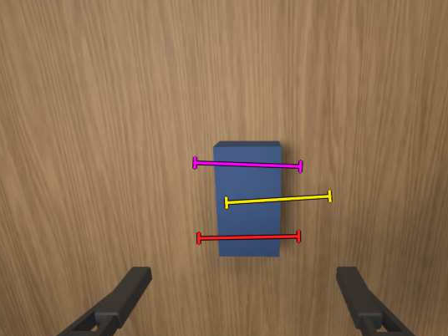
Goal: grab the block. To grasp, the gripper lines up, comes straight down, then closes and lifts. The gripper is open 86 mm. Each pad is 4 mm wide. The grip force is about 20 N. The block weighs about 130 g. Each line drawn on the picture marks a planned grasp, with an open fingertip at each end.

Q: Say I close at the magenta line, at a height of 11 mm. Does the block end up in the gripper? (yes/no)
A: yes
